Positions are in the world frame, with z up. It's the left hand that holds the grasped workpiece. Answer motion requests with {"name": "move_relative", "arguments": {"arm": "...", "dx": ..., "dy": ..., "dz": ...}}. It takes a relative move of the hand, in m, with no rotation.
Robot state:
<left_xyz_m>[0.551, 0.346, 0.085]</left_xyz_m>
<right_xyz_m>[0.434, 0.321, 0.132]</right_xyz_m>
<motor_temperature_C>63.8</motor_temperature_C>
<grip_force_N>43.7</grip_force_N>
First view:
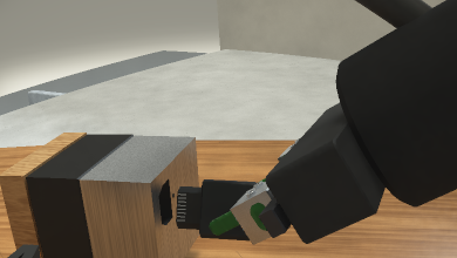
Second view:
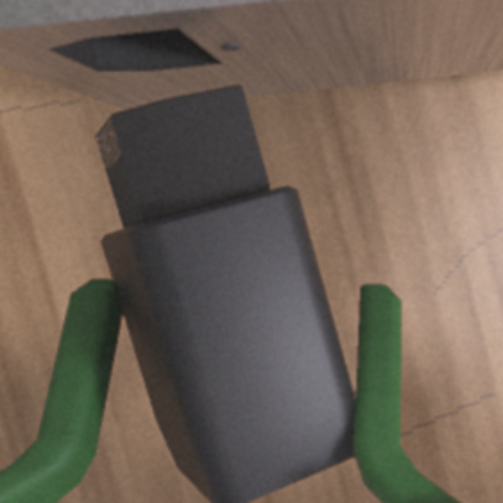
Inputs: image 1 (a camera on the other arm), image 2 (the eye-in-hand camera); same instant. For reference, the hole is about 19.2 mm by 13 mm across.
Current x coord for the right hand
0.434
